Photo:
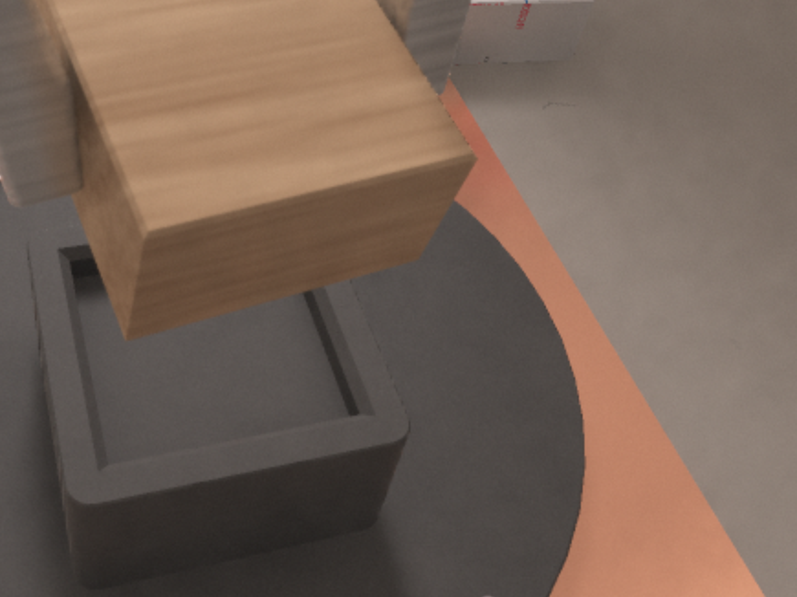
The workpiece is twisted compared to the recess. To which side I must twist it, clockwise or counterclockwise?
Clockwise
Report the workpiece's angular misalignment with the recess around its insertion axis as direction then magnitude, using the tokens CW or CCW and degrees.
CCW 9
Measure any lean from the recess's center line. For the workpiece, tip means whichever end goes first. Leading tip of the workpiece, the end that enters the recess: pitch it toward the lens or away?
Toward the lens
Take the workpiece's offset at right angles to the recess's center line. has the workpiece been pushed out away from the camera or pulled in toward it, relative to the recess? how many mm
pulled in toward the camera, 7.8 mm
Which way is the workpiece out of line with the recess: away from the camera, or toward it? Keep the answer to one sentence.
It is out of line toward the camera.
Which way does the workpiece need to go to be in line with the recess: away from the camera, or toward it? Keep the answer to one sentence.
It needs to go away from the camera.
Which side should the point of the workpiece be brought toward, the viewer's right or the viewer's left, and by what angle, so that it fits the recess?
The viewer's right, 6°
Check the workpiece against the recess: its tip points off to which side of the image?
Left
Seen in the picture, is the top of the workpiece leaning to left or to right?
right
